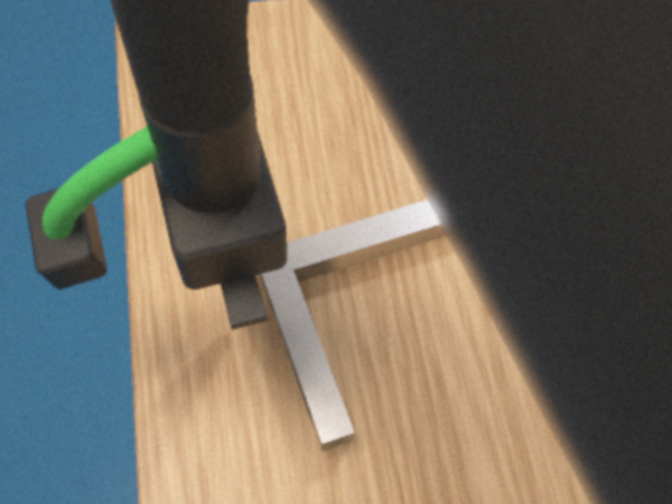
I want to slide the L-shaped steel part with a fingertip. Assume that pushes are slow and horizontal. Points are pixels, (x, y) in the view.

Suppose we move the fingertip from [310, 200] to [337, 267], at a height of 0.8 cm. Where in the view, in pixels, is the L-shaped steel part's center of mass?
[347, 285]

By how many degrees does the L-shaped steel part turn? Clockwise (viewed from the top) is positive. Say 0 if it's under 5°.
0
